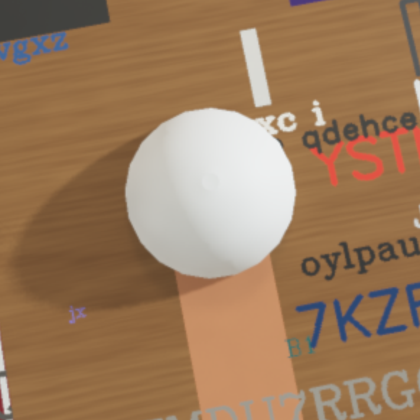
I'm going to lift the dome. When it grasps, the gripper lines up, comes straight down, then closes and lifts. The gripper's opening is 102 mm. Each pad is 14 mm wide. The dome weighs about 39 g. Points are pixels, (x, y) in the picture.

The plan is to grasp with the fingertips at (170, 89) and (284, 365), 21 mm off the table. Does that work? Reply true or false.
false
